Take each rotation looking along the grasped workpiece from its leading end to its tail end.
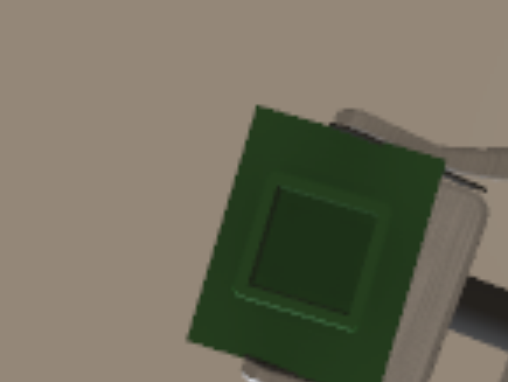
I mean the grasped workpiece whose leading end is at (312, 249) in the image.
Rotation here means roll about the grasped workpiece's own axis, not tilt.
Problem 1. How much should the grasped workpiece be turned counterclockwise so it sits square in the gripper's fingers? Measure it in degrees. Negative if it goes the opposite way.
-4
